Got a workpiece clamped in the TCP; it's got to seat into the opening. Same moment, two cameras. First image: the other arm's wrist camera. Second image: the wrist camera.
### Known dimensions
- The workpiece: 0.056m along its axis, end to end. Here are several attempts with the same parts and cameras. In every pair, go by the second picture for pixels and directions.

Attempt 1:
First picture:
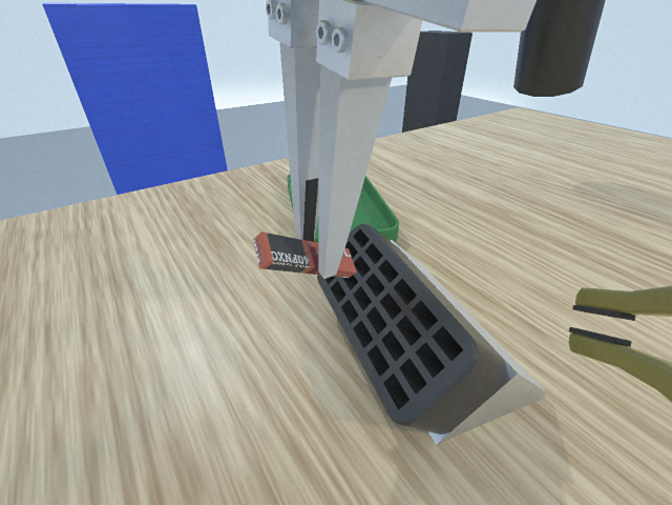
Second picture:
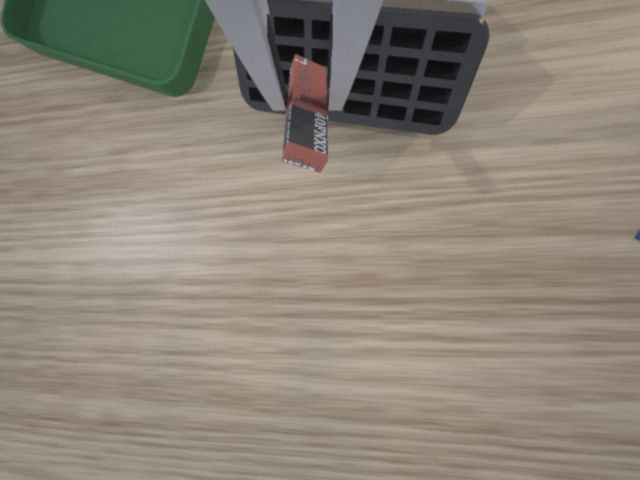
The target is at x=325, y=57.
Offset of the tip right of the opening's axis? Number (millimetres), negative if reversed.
-2.3

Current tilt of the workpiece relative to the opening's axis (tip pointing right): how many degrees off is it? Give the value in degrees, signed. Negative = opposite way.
-14

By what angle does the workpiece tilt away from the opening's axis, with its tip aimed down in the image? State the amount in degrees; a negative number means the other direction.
-13

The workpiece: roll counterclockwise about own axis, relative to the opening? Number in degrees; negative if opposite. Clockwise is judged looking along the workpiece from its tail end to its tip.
-23

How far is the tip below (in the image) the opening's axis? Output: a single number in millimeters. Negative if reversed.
-1.4

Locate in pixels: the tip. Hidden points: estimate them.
x=308, y=68

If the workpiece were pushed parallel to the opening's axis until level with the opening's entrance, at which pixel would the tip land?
x=321, y=54

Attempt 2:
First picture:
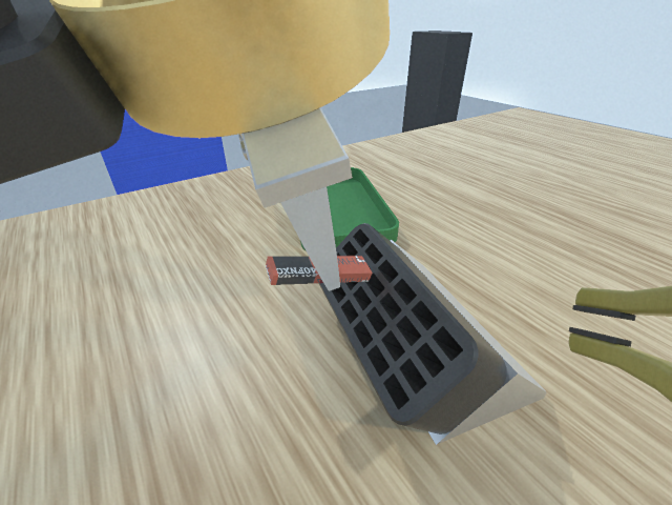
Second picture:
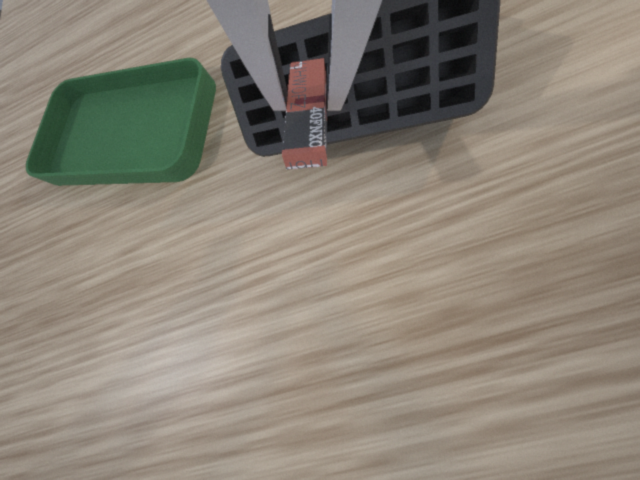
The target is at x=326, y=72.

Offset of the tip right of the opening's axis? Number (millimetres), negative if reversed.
-7.2

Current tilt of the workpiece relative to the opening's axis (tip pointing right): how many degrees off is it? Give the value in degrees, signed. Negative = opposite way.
-7

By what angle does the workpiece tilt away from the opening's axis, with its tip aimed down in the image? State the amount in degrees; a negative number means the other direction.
-29

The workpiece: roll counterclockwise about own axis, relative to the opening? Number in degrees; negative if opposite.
-7

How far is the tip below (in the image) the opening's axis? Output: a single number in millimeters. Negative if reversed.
-1.5

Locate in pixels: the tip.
x=308, y=68

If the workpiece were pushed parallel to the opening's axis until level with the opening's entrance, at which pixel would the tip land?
x=311, y=69

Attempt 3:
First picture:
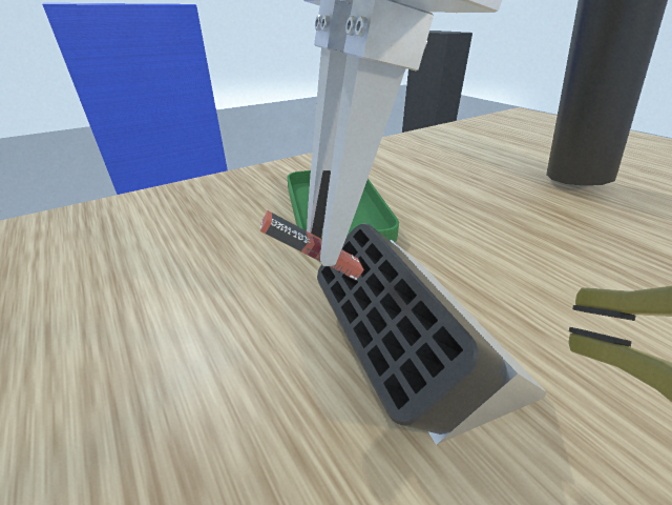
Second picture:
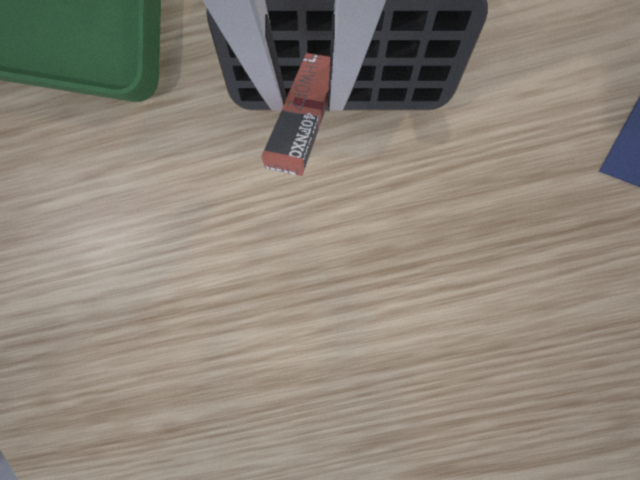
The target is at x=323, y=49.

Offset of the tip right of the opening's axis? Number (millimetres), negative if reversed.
-0.3

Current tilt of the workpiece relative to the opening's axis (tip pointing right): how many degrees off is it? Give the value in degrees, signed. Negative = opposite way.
15

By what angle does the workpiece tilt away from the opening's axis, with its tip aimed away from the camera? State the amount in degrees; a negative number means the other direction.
-9

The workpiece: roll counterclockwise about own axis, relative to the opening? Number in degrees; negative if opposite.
0

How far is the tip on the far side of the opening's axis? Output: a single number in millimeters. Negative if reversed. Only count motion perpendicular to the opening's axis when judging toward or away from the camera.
-2.0

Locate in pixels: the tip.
x=322, y=63

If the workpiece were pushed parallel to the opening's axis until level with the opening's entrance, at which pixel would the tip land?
x=322, y=44

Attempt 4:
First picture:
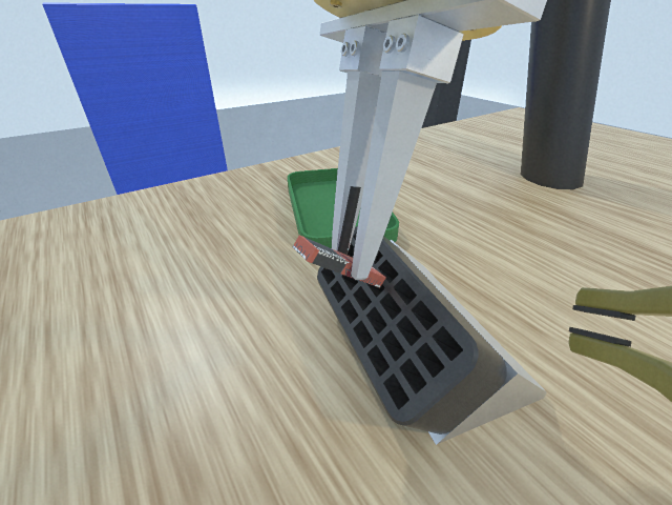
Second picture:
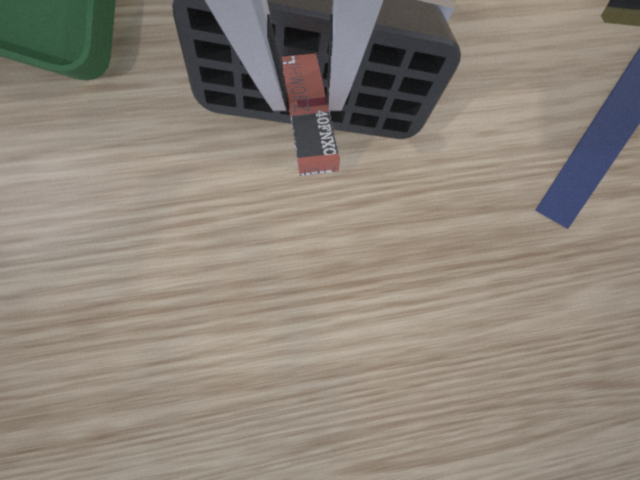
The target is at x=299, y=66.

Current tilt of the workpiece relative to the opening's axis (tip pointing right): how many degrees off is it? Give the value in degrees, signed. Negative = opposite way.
-10

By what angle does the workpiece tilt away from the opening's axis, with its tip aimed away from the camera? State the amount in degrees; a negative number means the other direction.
-5

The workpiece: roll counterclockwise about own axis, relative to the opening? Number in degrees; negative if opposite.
10

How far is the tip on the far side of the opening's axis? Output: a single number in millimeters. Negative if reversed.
-4.1

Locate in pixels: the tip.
x=299, y=63

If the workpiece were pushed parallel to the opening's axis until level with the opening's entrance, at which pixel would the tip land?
x=299, y=57

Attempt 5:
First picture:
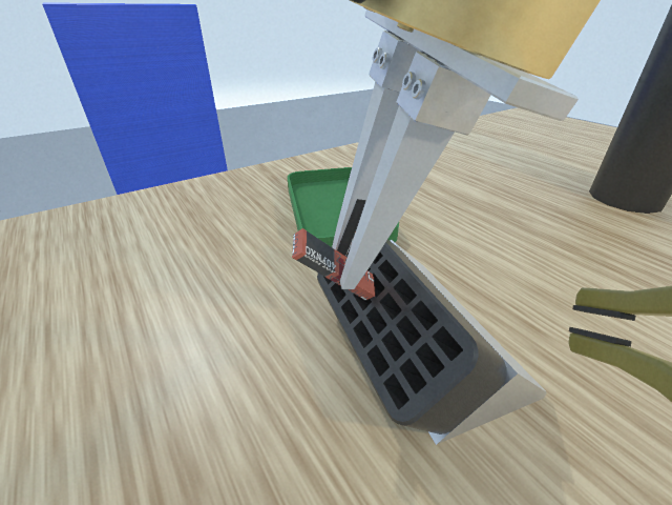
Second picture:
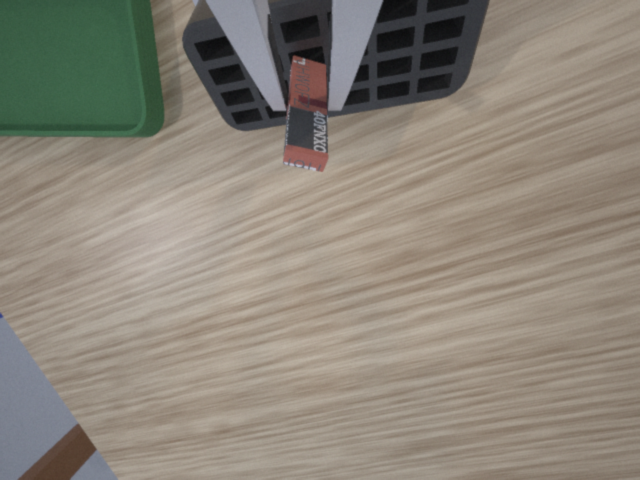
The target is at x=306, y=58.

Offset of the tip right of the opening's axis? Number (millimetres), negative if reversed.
0.7

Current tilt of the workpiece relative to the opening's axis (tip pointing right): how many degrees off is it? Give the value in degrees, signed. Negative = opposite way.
0

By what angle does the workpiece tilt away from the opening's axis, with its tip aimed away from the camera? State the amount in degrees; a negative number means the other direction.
0

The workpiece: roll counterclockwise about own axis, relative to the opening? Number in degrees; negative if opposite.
-27

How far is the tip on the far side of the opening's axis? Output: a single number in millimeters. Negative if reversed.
2.9

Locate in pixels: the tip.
x=308, y=68

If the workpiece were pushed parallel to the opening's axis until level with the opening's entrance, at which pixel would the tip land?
x=308, y=65
